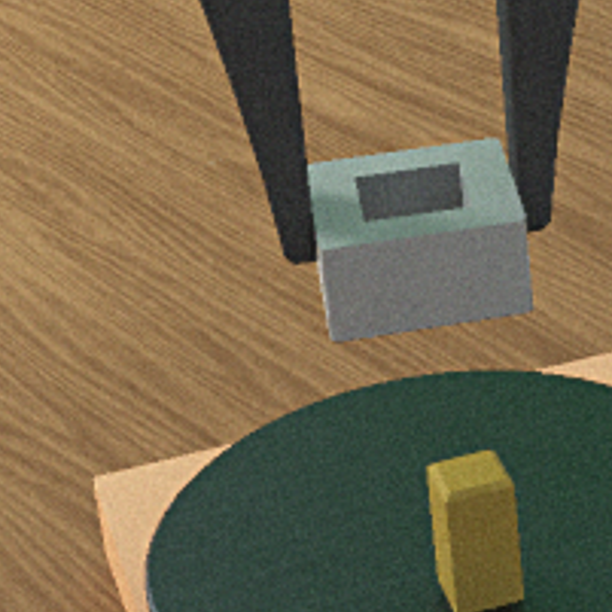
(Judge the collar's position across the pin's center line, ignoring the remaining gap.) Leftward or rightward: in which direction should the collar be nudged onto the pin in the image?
Rightward

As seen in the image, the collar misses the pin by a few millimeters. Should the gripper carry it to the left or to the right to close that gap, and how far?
To the right, 5 mm

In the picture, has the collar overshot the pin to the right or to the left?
It has overshot to the left.

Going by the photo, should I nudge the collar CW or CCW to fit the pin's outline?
Nudge it 9° CCW.

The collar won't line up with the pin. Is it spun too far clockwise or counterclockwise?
It's spun 9° too far clockwise.

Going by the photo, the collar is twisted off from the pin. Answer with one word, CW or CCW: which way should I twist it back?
CCW

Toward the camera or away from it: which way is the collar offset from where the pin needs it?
Away

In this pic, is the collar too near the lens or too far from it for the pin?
Too far

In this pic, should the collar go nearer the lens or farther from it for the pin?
Nearer

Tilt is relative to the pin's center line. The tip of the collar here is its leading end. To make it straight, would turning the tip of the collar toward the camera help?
No

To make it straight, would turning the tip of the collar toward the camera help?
No
